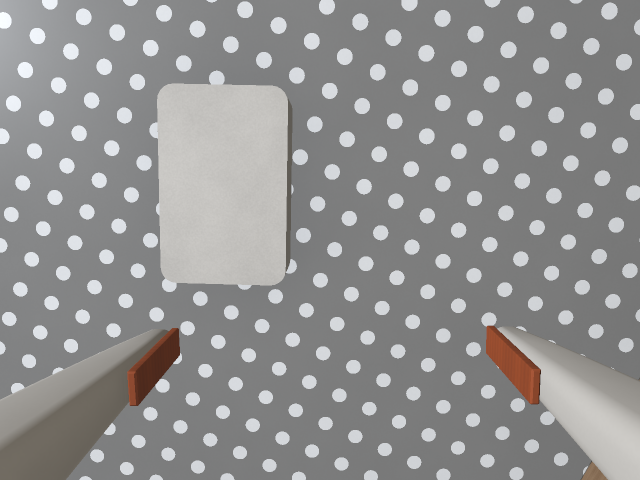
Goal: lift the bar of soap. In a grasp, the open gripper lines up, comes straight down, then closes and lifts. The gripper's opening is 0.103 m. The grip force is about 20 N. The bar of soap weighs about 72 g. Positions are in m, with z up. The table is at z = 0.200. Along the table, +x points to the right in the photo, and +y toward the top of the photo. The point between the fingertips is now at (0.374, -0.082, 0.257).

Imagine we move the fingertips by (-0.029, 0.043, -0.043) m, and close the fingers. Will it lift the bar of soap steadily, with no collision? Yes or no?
Yes

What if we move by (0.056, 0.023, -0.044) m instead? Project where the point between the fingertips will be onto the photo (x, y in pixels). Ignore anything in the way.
(465, 252)

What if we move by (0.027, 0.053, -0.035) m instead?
(401, 181)
